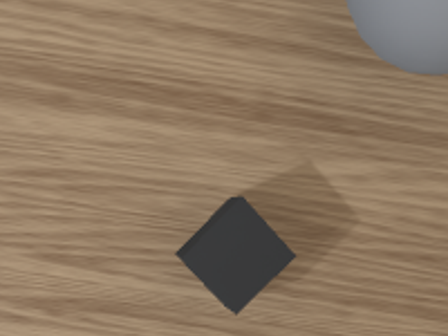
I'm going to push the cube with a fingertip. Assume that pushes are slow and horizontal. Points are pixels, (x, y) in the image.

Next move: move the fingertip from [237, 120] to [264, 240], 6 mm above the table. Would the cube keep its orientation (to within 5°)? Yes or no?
No
